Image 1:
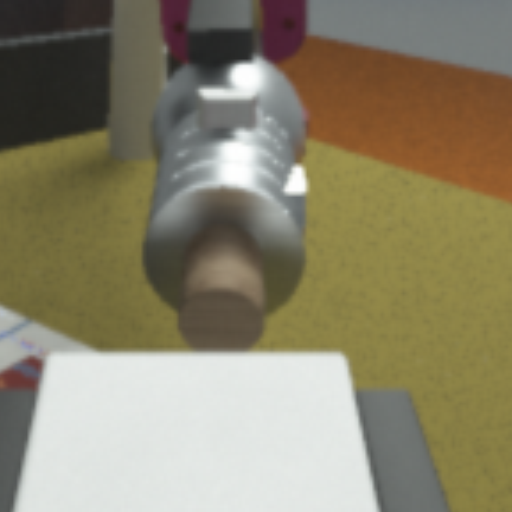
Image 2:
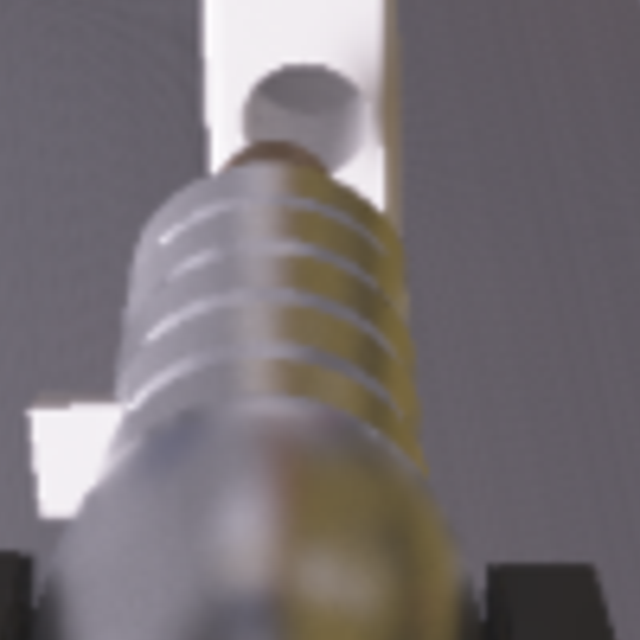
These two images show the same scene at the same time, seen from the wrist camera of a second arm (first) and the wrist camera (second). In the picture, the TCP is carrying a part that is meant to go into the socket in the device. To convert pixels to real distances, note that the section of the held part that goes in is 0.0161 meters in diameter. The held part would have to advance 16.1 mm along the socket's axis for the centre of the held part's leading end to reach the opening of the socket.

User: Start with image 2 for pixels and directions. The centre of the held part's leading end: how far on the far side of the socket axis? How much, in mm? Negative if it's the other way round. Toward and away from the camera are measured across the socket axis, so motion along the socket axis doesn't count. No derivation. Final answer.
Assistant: 2.2
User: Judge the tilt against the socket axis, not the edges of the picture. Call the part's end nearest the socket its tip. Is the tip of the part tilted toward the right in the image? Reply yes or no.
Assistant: no
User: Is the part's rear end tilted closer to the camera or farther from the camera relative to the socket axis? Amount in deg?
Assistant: farther, 2.7°
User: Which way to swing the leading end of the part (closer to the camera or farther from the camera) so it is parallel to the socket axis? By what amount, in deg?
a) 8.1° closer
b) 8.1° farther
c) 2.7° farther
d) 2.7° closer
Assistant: c
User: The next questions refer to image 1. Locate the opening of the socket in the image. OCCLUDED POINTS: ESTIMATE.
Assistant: [212, 408]
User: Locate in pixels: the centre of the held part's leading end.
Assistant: [220, 324]
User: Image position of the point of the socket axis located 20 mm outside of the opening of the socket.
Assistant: [210, 326]
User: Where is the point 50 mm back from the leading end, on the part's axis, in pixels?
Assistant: [226, 183]
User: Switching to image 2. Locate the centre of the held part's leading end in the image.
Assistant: [273, 190]
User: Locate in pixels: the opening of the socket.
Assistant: [304, 121]
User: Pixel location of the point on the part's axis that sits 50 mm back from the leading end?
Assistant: [264, 451]
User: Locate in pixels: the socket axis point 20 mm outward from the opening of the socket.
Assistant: [299, 192]
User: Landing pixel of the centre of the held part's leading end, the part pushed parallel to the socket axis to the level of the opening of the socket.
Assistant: [279, 133]
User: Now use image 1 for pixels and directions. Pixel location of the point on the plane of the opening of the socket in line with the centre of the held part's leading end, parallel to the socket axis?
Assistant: [223, 391]
